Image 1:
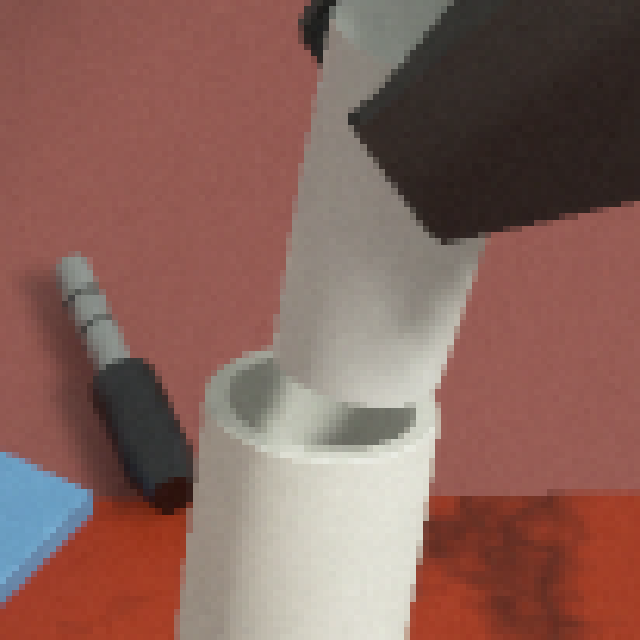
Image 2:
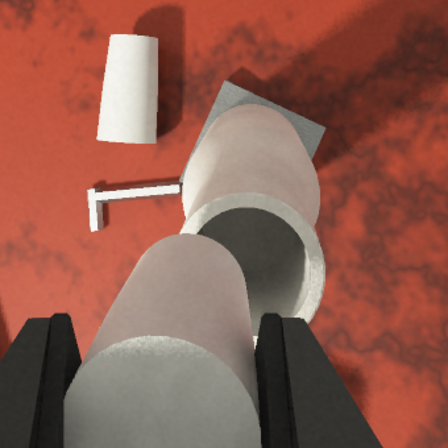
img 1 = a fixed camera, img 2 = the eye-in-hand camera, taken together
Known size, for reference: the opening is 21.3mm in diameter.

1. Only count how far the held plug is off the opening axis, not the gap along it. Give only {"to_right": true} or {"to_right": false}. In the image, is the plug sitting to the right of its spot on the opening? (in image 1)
{"to_right": true}
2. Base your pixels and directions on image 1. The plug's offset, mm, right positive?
3 mm
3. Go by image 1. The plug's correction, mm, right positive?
-3 mm
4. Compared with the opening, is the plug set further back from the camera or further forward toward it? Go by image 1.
Further forward
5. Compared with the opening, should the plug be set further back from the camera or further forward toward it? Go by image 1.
Further back
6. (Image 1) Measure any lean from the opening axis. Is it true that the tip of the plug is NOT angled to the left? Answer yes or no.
no
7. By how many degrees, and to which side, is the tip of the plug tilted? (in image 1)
5° to the left
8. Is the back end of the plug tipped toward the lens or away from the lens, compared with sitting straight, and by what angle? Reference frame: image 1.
Away from the lens, 2°
